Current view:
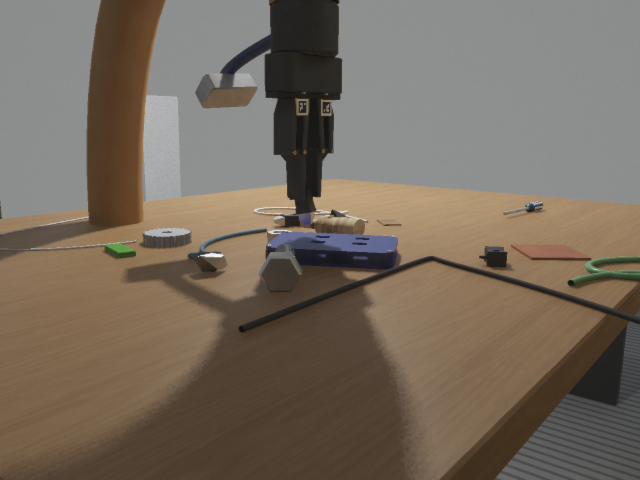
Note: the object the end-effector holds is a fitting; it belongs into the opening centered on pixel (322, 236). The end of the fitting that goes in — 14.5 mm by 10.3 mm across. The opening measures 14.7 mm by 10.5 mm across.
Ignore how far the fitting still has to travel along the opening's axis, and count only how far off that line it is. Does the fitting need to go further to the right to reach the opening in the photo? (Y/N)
Y
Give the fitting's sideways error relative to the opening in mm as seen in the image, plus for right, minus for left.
-15 mm
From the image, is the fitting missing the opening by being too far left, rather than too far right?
Yes
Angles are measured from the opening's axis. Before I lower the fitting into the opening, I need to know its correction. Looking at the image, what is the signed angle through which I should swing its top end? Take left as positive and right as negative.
-11°
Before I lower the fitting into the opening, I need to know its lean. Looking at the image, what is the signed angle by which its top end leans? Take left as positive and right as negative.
11°
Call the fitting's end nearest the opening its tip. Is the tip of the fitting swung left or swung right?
It's swung right.
